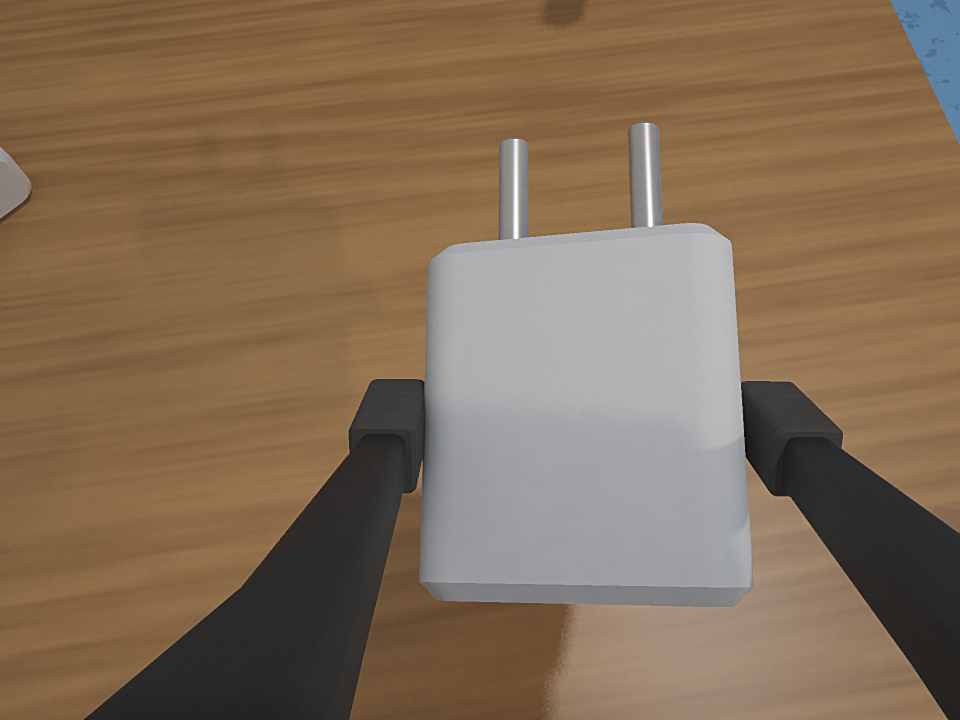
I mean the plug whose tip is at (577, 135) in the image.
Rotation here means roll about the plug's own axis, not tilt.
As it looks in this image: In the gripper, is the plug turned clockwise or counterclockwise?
counterclockwise

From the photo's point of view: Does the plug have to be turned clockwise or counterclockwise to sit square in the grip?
clockwise
